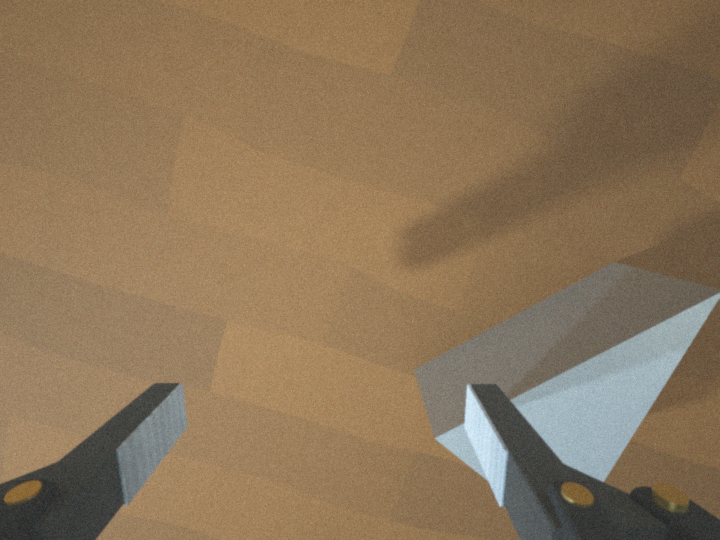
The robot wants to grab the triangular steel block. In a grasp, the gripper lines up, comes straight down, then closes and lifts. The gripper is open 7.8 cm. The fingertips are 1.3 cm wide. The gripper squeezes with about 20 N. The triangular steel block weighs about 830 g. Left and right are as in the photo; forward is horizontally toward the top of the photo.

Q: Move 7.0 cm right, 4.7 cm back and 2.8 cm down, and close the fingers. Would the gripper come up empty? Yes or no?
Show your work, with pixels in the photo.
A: Open fingertips: [416, 475] and [622, 476]
Their height above the table: 2.0 cm
Way in: clear.
The fingers overlap it by 2.4 cm from their tips.
They meet a corner or a slope.
That's too steep for friction to hold.
Answer: Yes

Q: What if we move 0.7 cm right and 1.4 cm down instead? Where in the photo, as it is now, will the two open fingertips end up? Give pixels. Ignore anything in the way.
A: [227, 379] and [473, 380]

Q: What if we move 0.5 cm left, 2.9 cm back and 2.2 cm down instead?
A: [208, 443] and [428, 444]

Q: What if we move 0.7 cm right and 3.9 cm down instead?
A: [252, 348] and [455, 348]

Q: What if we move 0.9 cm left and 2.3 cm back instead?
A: [163, 478] and [430, 478]

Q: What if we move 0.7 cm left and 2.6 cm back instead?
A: [171, 484] and [438, 484]

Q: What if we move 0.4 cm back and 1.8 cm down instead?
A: [213, 384] and [449, 384]
